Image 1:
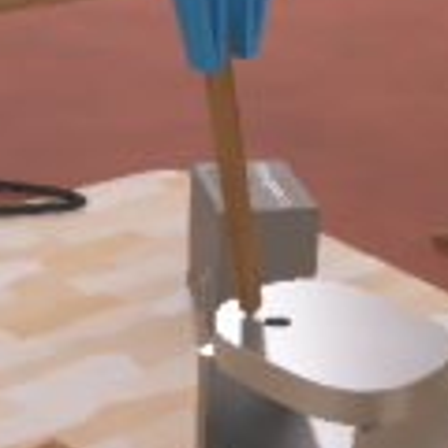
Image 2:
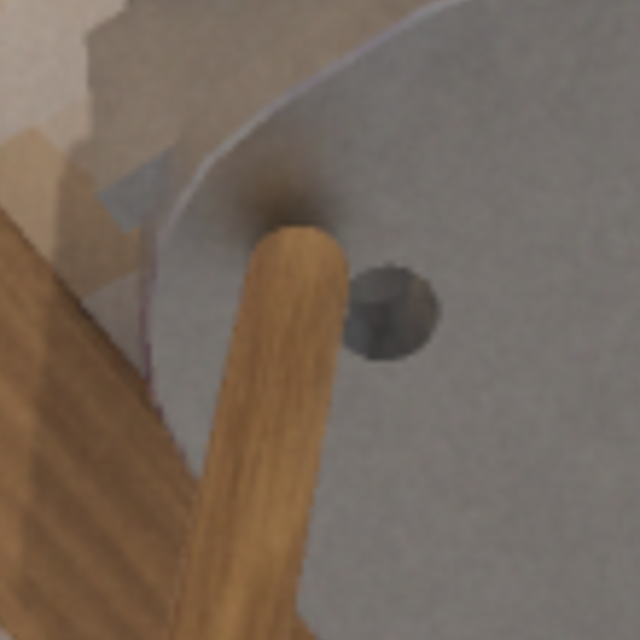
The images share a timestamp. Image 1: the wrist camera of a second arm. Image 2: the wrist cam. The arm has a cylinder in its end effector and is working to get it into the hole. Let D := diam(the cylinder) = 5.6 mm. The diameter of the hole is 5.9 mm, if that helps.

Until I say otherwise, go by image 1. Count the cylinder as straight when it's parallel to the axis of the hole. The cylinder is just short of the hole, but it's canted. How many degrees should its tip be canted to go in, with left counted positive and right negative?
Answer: +8°
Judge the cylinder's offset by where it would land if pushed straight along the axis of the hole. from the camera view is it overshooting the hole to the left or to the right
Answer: to the left
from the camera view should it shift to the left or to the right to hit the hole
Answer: to the right
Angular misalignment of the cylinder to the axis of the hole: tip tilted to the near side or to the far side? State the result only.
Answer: Far side
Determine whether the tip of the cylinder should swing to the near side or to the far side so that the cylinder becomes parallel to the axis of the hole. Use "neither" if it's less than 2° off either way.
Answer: Near side
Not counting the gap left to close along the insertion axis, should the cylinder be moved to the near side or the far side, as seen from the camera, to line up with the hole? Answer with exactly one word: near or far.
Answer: near
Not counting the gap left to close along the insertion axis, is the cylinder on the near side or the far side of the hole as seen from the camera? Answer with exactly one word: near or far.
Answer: far
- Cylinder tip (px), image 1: (251, 312)
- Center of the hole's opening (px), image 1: (277, 321)
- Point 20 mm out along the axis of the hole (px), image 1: (282, 235)
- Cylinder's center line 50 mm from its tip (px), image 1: (222, 102)
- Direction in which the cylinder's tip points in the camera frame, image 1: [0.17, 0.79, 0.59]
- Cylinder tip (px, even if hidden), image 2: (303, 251)
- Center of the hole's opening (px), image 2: (386, 314)
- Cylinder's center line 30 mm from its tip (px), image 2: (238, 583)
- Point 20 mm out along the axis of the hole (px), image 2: (430, 489)
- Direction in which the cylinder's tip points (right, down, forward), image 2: [0.14, -0.57, 0.81]
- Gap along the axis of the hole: 0.5 mm
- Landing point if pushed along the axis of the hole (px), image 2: (302, 247)
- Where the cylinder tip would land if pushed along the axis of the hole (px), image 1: (250, 314)
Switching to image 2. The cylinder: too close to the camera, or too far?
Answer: Too close
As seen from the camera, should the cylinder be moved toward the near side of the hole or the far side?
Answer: far
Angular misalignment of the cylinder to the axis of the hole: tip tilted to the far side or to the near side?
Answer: Near side
